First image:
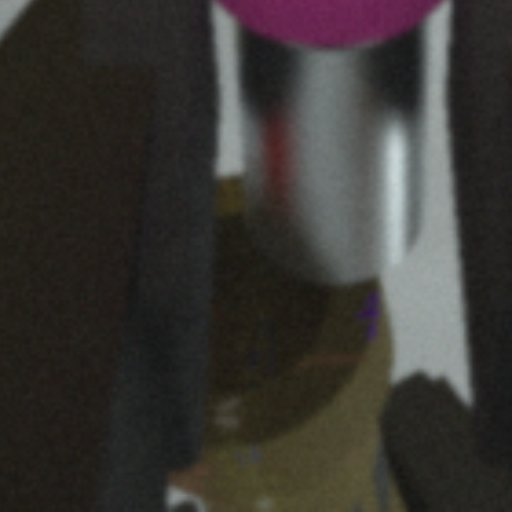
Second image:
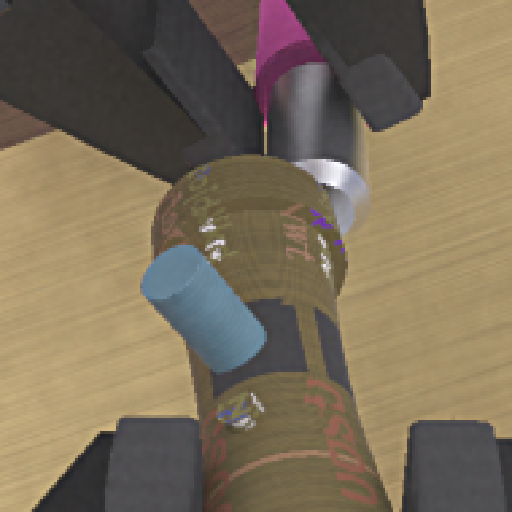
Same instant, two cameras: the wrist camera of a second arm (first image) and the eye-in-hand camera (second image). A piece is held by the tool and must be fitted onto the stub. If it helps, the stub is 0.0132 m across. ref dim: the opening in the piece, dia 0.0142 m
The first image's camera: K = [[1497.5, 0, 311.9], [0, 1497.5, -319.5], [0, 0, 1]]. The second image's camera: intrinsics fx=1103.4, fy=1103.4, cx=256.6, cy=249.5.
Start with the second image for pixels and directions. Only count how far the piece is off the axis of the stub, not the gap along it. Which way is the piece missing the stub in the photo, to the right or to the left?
It's missing it to the left.
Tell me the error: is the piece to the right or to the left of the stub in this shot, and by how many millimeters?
To the left, 9 millimeters
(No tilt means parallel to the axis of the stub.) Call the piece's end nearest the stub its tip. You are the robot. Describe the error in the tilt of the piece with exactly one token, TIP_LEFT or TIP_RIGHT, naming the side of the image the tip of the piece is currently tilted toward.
TIP_LEFT
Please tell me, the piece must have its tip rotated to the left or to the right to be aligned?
To the right.
